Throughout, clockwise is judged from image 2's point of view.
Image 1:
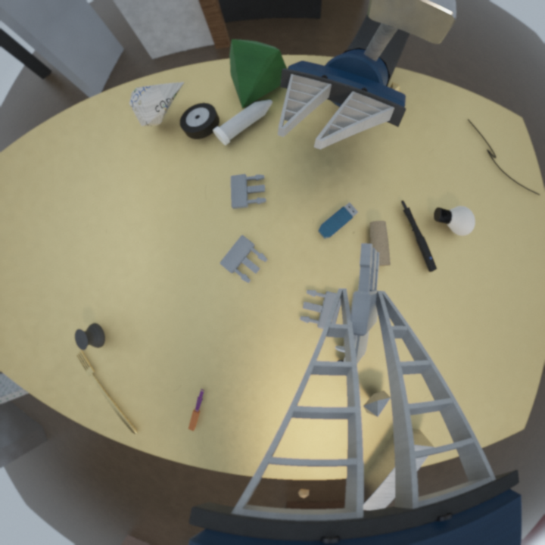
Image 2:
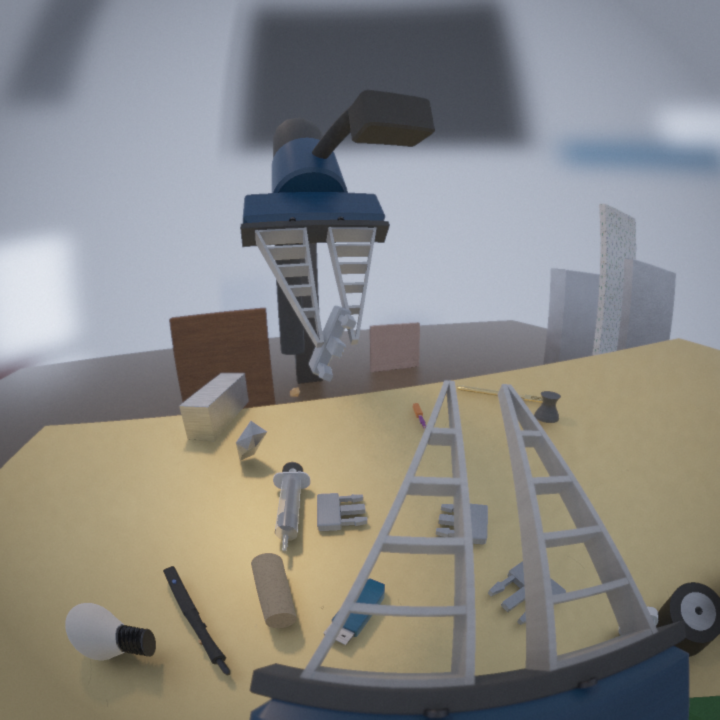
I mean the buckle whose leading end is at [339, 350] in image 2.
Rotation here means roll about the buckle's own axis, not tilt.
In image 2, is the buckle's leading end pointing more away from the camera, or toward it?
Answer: toward

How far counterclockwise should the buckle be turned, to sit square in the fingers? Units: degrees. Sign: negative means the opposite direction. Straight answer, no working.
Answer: 26.8
